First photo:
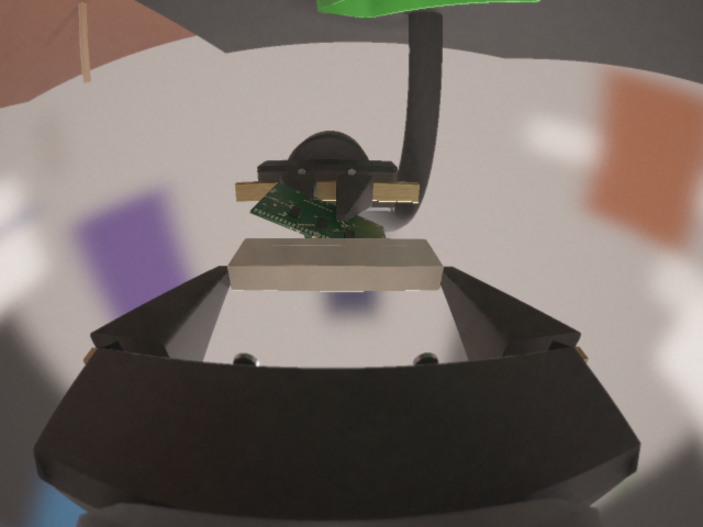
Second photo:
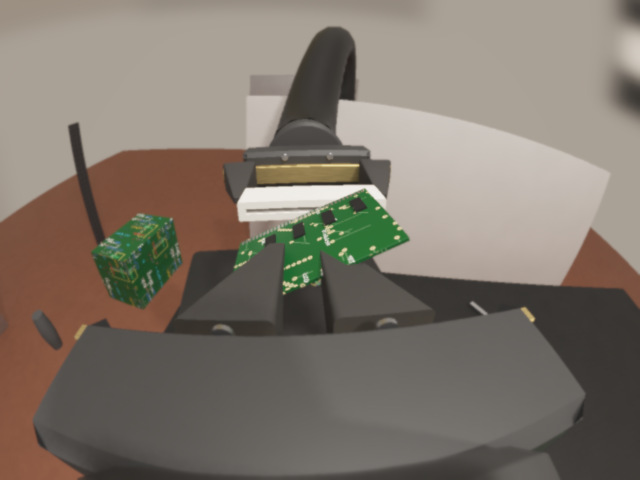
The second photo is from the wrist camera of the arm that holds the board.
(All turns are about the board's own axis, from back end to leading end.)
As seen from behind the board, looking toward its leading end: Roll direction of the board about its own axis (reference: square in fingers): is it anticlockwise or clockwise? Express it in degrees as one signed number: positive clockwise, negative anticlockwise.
-23
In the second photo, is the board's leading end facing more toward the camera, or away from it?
away
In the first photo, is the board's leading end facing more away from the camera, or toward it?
toward
